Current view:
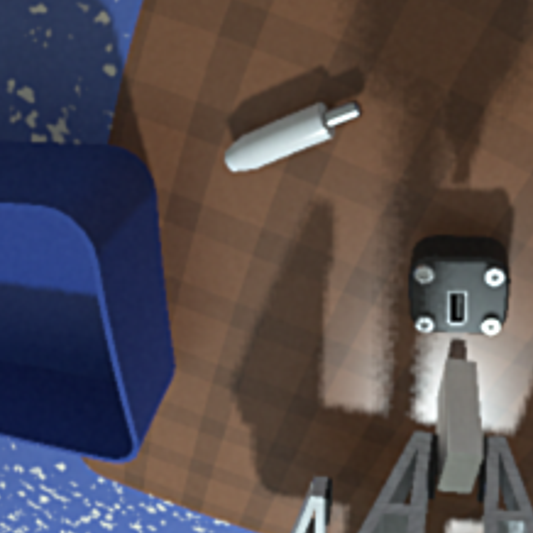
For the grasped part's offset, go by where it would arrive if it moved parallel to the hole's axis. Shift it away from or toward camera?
Toward
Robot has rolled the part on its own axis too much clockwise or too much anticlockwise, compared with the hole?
clockwise
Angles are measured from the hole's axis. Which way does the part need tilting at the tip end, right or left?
Right
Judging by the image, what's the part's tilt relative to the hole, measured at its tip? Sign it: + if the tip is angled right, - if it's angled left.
-3°
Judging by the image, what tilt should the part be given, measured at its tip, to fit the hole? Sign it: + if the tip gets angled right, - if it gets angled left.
3°
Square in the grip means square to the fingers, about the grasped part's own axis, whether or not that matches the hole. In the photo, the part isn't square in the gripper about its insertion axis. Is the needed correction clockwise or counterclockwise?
Counterclockwise
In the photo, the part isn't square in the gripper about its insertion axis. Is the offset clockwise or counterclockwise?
Clockwise
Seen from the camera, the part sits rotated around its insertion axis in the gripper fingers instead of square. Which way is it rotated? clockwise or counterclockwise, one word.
clockwise
